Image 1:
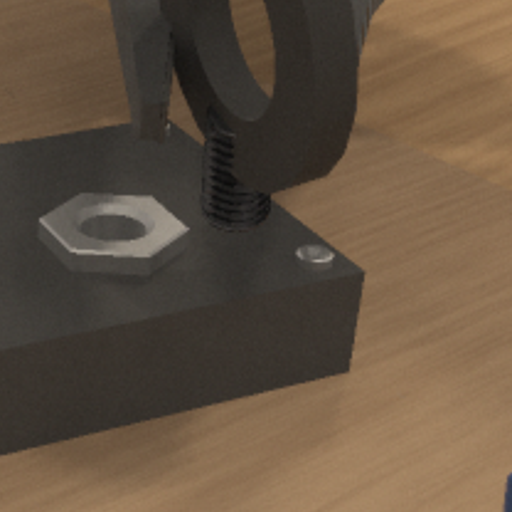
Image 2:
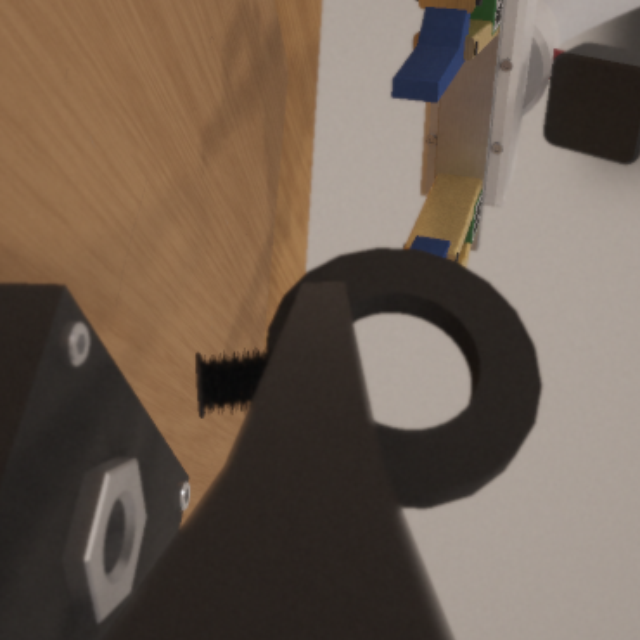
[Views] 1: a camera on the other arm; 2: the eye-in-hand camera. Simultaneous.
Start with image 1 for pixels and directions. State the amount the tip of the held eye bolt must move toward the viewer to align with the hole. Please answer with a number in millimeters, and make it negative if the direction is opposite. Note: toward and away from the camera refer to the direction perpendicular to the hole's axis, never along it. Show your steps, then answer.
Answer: Image 1: tip at (234, 210), hole at (113, 222)
Image 2: tip at (197, 385), hole at (120, 536)
Let g be the gap along the axis, d the offset away from image 1's camera, and s the offset to the right in image 1
s ≈ 17.5 mm
In image 1 it looks 2.5 mm out along the axis: 0.9 g + 0.44 d - 0.02 s = 2.5
In image 2 it looks -21.3 mm across the axis (down is positive): 0.71 d - 0.7 s = -21.3
Solving: g = 9.4 mm, d = -12.7 mm
Answer: -12.7
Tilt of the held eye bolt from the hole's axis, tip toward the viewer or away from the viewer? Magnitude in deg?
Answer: Away, 16°
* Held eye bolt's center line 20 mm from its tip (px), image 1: (244, 94)
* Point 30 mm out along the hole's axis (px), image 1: (124, 28)
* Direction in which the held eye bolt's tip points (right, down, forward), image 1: [0.04, 0.64, 0.77]
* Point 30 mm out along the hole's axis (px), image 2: (330, 547)
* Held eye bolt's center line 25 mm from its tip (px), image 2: (363, 370)
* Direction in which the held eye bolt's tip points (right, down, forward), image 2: [-0.98, 0.06, -0.18]
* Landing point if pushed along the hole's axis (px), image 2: (134, 383)
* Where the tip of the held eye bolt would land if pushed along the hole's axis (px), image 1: (228, 269)
